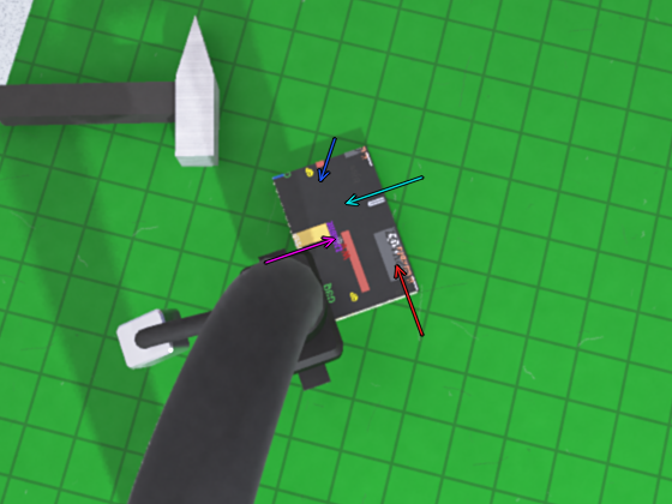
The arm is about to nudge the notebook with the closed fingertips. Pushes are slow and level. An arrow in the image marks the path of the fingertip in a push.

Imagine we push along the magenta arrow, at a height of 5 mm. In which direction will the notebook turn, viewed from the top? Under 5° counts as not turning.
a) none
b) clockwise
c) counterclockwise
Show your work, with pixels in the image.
The push goes from [265, 262] to [333, 239].
In the image, it goes mostly right.
The center of mass is at [345, 234].
The push's line passes through the center of mass.
Pushing right, through the center of mass, slides it with almost no turn.
Answer: a
